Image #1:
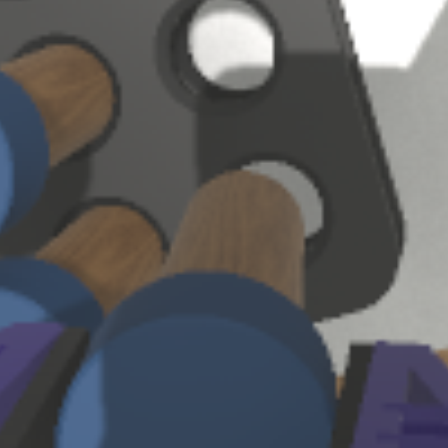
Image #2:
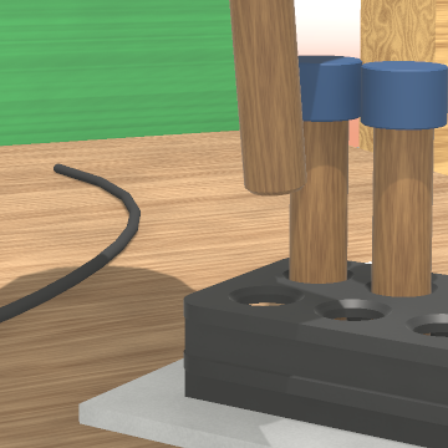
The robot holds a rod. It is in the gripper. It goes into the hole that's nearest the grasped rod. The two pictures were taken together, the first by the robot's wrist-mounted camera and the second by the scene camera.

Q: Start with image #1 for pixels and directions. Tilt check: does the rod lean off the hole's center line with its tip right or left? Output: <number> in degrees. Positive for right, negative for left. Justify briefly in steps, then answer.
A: Tip at [244, 228]
50 mm back along its center line: [223, 326]
If it were straight, that would be at [171, 330]
The difference has a component of 51.0 px right
At about 8.95 px/mm, that's 51.0 / 8.95 = 5.7 mm
Its back end leans asin(5.7 / 50) = 7° that way, so its tip points left
Answer: -7

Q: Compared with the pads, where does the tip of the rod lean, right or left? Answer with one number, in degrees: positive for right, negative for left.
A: -6

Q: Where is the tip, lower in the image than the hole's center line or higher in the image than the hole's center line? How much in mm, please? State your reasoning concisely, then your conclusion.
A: Tip at [244, 228], hole at [268, 216]
Gap along the axis ≈ 30.9 mm
Pushed straight in, it lands at [274, 185]
Its miss has a component of 31.1 px up in the image
Scale that way ≈ 6.14 px/mm
Offset = 31.1 / 6.14 = 5.1 mm
Answer: higher, 5.1 mm

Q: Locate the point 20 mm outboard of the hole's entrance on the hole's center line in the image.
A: [248, 245]

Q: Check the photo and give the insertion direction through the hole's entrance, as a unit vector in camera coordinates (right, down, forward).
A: [0.02, -0.23, 0.97]

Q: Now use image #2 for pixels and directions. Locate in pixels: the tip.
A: [276, 188]

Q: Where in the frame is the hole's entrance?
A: [266, 295]

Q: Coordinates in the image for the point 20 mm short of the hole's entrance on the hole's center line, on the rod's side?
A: [266, 224]

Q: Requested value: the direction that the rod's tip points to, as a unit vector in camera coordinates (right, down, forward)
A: [0.06, 0.98, 0.21]

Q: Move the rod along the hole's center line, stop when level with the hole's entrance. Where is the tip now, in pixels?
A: [275, 299]
